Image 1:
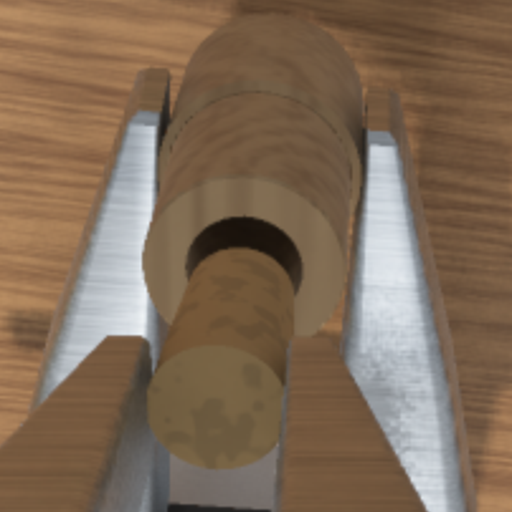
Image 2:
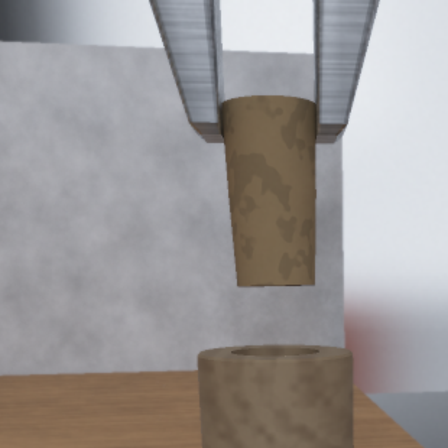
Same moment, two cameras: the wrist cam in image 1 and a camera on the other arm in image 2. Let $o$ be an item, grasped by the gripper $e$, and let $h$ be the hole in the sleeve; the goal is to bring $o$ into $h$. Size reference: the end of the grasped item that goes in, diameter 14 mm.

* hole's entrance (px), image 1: (244, 269)
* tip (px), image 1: (241, 296)
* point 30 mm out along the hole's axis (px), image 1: (223, 392)
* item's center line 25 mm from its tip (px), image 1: (219, 397)
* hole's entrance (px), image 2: (275, 351)
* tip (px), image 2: (276, 285)
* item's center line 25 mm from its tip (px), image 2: (269, 122)
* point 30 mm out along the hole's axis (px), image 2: (269, 157)
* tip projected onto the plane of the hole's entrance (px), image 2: (278, 350)
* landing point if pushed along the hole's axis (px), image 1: (247, 258)

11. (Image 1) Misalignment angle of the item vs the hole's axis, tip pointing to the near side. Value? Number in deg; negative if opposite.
-2

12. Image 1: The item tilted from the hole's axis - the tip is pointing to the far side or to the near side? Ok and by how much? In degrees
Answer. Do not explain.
far side, 2°

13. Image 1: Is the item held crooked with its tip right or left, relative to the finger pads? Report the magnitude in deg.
right, 1°

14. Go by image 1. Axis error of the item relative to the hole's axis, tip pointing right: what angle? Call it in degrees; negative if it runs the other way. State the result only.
1

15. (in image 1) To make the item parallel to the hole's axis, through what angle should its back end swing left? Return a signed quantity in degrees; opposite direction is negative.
-1

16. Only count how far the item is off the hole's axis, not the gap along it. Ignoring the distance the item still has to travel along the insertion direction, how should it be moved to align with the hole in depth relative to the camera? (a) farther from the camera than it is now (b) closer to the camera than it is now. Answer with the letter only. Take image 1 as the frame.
a
